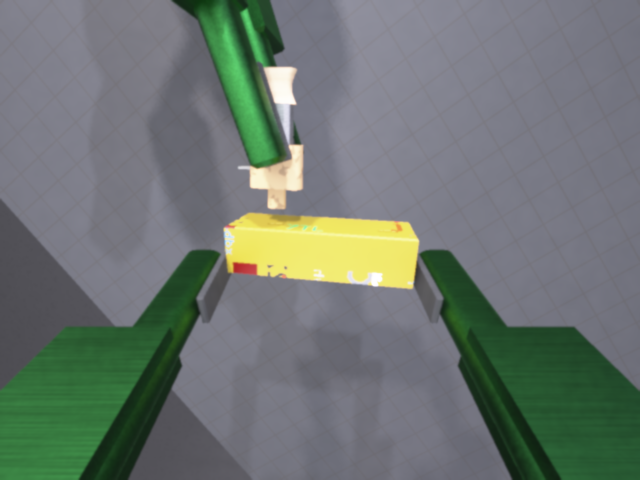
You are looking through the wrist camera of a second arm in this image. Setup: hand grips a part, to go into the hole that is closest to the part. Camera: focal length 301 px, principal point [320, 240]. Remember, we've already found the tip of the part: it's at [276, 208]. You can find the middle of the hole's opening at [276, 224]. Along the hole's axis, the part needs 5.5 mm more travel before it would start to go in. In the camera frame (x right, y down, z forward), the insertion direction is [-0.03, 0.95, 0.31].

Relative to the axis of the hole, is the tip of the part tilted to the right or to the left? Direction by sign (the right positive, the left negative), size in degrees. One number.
-0.6
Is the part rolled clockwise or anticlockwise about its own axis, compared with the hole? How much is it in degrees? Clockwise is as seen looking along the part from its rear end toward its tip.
0.0°
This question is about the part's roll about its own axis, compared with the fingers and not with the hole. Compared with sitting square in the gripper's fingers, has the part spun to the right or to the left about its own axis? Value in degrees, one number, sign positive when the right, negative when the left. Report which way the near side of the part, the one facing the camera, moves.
0.0
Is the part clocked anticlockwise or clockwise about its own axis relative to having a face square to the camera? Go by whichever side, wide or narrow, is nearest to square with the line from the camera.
clockwise
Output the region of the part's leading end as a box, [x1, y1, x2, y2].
[267, 207, 285, 209]
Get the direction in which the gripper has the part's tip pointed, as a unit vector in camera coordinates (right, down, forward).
[-0.04, 0.95, 0.31]
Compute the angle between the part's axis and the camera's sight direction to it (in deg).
77.9
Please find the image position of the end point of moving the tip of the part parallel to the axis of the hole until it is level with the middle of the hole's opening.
[277, 224]
